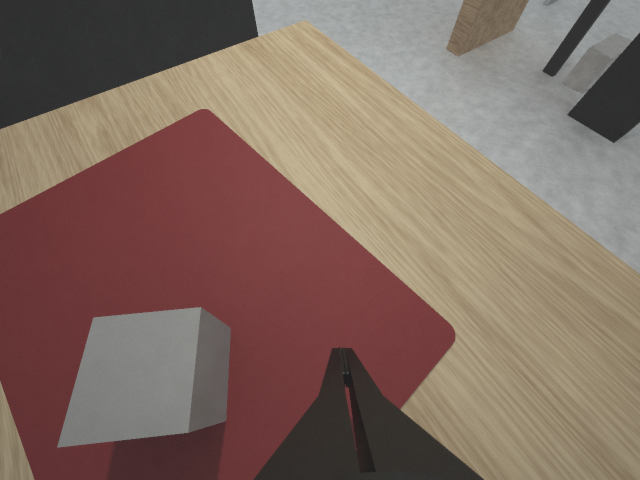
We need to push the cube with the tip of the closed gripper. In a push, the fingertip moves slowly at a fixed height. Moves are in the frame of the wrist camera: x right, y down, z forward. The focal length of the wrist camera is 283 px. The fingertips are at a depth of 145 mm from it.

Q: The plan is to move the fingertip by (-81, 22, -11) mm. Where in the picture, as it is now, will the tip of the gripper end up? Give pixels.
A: (172, 409)

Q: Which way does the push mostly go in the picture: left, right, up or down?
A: left

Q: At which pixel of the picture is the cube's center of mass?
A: (164, 373)

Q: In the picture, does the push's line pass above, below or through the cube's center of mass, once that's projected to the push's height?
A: Below it

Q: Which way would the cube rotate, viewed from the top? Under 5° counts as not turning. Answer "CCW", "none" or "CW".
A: CW
